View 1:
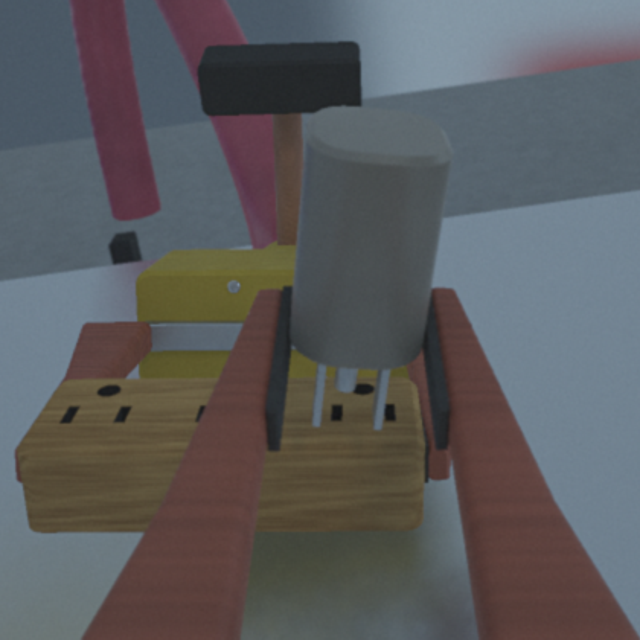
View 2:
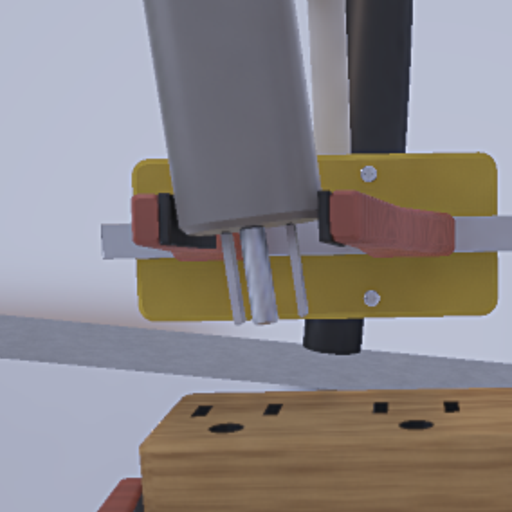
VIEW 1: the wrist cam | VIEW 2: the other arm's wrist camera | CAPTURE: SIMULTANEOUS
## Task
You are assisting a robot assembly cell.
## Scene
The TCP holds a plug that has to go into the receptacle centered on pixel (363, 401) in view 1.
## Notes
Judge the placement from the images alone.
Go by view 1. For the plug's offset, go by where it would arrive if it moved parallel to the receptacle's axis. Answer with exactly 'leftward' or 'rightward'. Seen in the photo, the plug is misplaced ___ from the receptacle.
leftward
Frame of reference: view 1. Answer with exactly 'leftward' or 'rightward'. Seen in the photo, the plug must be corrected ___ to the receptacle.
rightward
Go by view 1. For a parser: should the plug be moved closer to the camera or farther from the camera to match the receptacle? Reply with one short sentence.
It should be moved farther from the camera.
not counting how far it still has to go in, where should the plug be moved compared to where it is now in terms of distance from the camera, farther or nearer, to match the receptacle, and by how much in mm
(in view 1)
farther, 22.4 mm
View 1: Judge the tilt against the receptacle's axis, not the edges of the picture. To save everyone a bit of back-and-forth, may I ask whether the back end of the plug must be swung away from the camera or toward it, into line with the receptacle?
Away
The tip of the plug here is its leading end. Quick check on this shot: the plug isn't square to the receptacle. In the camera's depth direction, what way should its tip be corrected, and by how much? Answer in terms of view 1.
Toward the camera, 6°
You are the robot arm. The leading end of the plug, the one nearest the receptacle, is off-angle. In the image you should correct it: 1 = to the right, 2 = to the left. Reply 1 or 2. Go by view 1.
1
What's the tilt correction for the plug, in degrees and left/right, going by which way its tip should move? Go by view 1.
6° right
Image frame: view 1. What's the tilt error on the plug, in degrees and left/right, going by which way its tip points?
6° left
